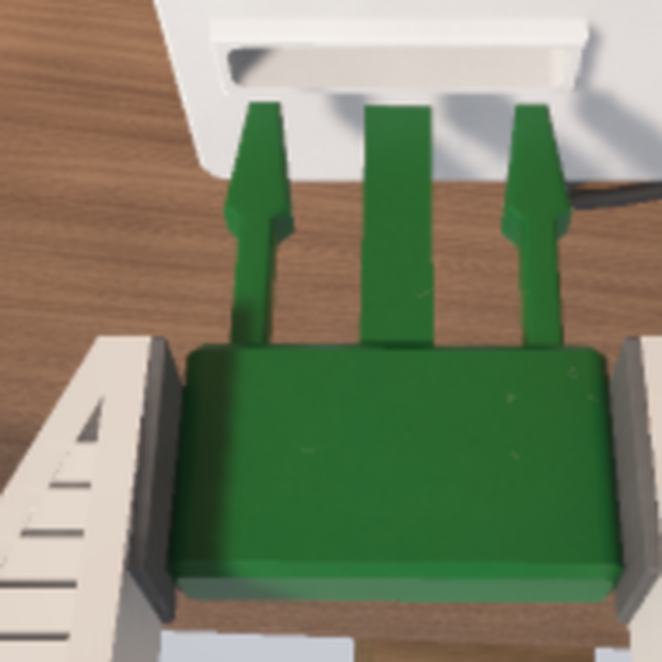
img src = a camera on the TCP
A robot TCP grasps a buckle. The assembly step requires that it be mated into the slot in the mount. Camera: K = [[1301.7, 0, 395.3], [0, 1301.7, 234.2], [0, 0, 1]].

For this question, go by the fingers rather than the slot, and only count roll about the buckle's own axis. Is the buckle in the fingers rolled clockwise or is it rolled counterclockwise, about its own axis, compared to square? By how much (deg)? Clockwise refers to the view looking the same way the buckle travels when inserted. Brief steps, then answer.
Across its leading end, its midline runs from [250, 118] to [546, 120]
Square in the fingers, that would run from [250, 118] to [546, 120]
So it's rolled about 0°
Final answer: 0°
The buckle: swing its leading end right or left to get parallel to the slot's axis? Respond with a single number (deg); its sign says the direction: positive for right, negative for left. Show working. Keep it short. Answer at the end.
Leading end at [398, 119]
30 mm back along its center line: [396, 404]
If it were straight, that would be at [397, 415]
The difference has a component of 1.4 px left
At about 11.51 px/mm, that's 1.4 / 11.51 = 0.1 mm
Its back end leans asin(0.1 / 30) = 0° that way
Final answer: 0
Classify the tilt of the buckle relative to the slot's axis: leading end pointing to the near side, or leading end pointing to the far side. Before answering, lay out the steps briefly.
Leading end at [398, 119]
30 mm back along its center line: [396, 404]
If it were straight, that would be at [397, 415]
The difference has a component of 9.5 px to the near side
At about 3.53 px/mm, that's 9.5 / 3.53 = 2.7 mm
Its back end leans asin(2.7 / 30) = 5° that way, so its leading end points to the far side
Final answer: Far side
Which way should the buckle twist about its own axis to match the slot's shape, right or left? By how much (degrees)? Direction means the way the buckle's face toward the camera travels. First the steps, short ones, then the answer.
Across its leading end, its midline runs from [250, 118] to [546, 120]
Matched to the slot, that would run from [250, 118] to [546, 120]
So it's rolled about 0°
Final answer: 0°
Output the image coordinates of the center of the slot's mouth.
[398, 68]
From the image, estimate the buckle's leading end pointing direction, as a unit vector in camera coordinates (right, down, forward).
[0.01, -0.86, 0.51]
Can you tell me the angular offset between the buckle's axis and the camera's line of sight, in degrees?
54°
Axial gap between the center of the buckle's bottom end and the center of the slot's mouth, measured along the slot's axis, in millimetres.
5.5 mm
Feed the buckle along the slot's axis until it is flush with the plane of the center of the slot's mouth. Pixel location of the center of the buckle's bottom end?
[398, 71]
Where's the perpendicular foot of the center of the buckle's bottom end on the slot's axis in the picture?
[398, 116]
